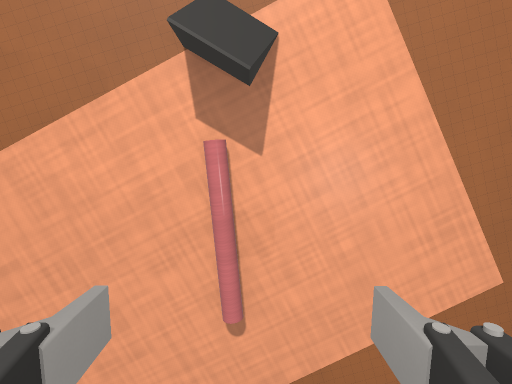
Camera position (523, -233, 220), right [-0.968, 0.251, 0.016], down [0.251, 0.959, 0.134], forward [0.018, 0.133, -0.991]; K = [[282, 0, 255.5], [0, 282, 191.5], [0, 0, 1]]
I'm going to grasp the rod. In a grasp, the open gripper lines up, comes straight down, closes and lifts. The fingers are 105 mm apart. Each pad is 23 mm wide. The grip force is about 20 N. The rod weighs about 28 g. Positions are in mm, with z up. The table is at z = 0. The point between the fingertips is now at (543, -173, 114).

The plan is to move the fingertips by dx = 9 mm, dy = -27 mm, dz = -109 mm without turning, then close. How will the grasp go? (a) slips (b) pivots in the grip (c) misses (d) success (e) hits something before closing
d
